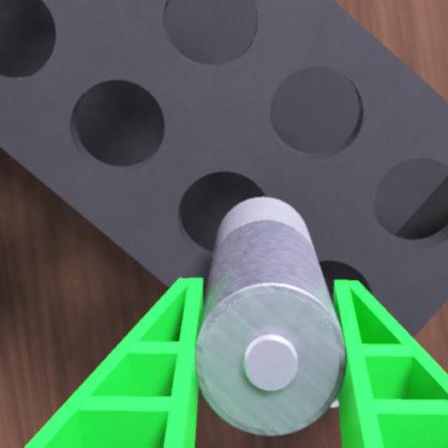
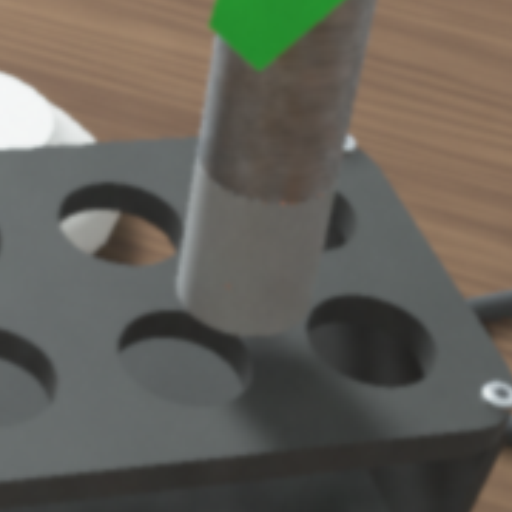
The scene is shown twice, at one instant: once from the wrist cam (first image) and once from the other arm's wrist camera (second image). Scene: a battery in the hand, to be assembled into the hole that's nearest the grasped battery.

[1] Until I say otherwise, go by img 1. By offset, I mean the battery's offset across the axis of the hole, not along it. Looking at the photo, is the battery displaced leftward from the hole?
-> No

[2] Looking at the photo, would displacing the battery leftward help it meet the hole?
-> Yes

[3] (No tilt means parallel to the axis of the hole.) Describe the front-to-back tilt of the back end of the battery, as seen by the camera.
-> Leaning toward the camera

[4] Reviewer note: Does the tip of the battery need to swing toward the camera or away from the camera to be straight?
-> The tip needs to swing 6° toward the camera.

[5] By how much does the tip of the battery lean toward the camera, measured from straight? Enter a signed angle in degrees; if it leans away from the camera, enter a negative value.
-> -6°

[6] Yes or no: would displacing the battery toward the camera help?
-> Yes
